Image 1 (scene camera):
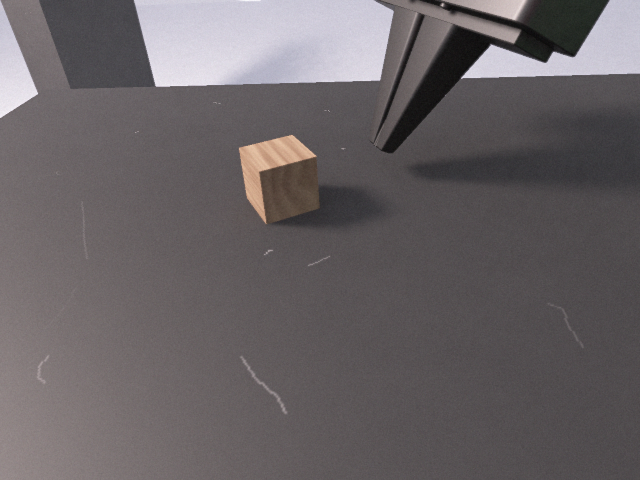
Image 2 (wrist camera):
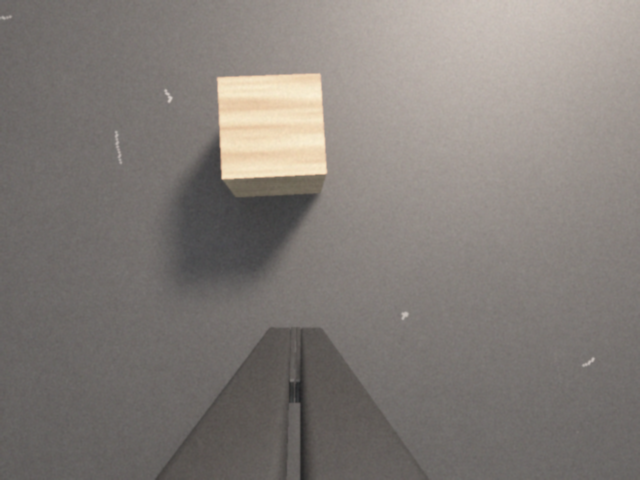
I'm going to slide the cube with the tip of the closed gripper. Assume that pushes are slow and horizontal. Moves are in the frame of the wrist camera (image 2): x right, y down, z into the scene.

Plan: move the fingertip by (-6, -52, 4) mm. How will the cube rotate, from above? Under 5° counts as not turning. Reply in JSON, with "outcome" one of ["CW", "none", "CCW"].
{"outcome": "none"}

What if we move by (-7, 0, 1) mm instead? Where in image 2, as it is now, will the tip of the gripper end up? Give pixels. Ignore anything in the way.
(272, 336)

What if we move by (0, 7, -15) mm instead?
(292, 377)

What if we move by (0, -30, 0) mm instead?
(295, 235)

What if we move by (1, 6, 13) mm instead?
(302, 347)
